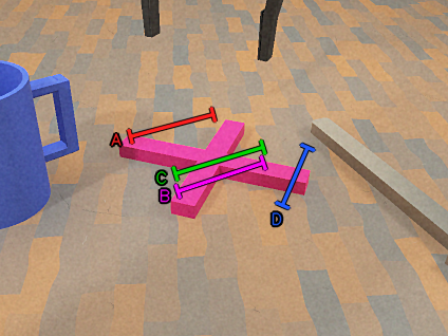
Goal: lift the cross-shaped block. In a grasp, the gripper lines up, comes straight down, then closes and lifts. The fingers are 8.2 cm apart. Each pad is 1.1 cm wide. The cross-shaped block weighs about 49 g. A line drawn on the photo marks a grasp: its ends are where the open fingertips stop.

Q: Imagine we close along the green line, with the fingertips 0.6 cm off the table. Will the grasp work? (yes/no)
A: yes
